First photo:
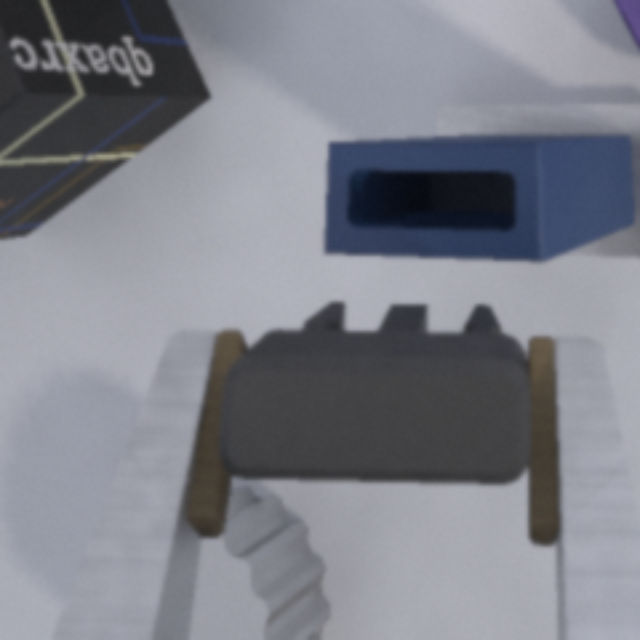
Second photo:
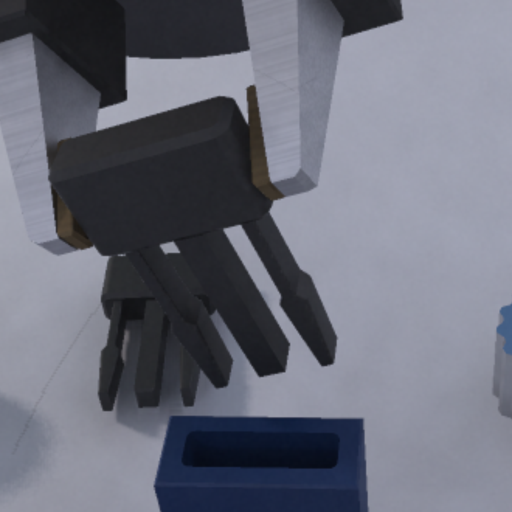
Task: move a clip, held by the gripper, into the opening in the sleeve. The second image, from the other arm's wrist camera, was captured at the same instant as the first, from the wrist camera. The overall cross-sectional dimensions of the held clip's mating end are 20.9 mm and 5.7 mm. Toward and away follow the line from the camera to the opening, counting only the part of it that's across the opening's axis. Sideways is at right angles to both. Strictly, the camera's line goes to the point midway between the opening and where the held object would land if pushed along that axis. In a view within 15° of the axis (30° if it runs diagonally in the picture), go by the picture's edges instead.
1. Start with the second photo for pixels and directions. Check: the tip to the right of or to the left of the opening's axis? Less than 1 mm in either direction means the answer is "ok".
Right

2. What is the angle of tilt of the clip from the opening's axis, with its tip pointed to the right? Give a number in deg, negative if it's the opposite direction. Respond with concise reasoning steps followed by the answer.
Tip at (276, 362)
30 mm back along its center line: (182, 209)
If it were straight, that would be at (255, 199)
The difference has a component of 73.8 px to the left
At about 7.87 px/mm, that's 73.8 / 7.87 = 9.4 mm
Its tail end leans asin(9.4 / 30) = 18° that way, so its tip points to the right
Answer: 18

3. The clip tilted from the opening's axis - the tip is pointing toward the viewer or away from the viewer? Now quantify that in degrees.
Toward, 4°

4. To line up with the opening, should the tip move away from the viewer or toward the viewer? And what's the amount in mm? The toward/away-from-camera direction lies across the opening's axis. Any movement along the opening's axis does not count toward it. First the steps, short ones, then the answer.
The second photo: tip at (276, 362), opening at (261, 449)
The first photo: tip at (409, 331), opening at (429, 199)
Let g be the gap along the axis, d the offset away from the second photo's camera, and s the offset to the right in the second photo
s ≈ 3.8 mm
In the second photo it looks 12.1 mm out along the axis: 0.65 g + 0.76 d - 0.01 s = 12.1
In the first photo it looks 13.1 mm across the axis (down is positive): 1.0 d + 0.04 s = 13.1
Solving: g = 3.5 mm, d = 12.9 mm
Answer: Toward, 12.9 mm
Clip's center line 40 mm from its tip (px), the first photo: (377, 414)
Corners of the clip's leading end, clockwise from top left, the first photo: (328, 301), (492, 304), (491, 361), (324, 357)
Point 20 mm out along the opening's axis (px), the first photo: (360, 212)
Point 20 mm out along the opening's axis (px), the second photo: (245, 348)
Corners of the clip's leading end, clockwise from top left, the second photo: (221, 361), (337, 335), (334, 364), (214, 389)
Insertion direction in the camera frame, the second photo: [0.02, 0.72, 0.70]
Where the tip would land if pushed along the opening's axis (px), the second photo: (278, 379)
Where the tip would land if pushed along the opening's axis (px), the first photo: (420, 326)
